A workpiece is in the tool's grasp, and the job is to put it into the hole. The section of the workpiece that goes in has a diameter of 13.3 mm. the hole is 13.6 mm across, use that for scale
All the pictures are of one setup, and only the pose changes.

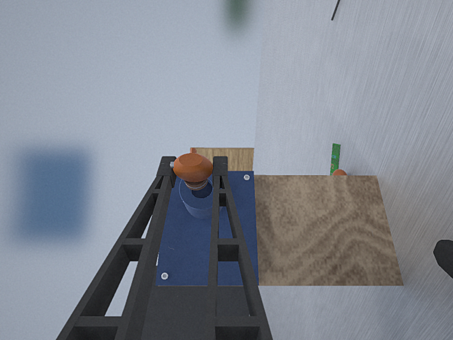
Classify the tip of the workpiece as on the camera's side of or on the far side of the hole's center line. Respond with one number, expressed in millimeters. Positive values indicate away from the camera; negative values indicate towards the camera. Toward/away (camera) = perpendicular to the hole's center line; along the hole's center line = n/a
+1.4
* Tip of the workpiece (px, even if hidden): (196, 179)

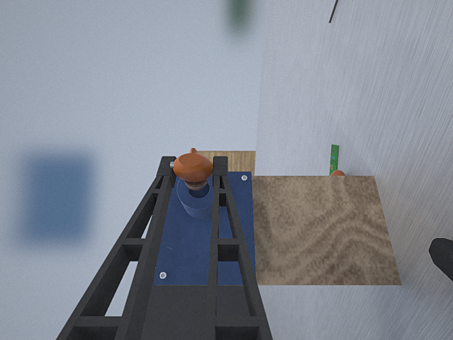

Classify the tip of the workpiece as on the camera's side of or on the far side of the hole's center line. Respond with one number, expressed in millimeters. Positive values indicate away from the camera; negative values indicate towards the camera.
0.0
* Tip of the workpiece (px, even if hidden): (196, 179)

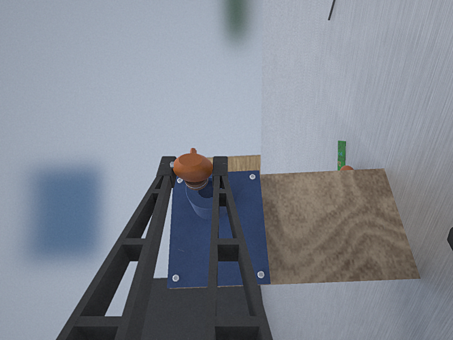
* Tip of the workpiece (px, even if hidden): (196, 179)

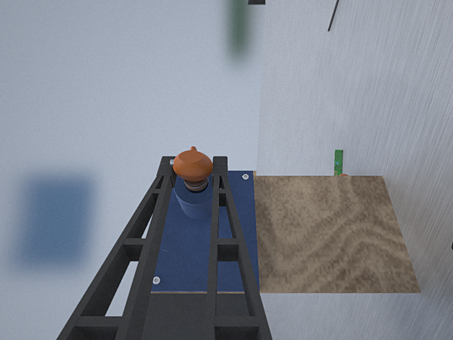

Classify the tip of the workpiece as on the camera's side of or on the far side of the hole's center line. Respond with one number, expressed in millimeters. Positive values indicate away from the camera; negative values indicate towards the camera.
-0.1
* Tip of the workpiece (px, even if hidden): (196, 180)

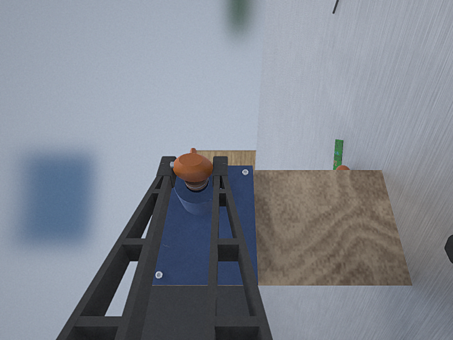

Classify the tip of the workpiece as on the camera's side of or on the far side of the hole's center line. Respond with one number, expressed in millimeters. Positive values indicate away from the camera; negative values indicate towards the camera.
-0.1
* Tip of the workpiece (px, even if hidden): (196, 179)

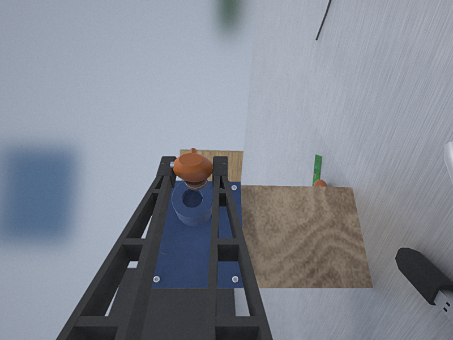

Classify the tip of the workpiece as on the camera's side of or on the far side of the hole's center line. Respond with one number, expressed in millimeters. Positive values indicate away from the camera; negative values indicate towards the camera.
+1.4
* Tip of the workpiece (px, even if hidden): (196, 179)
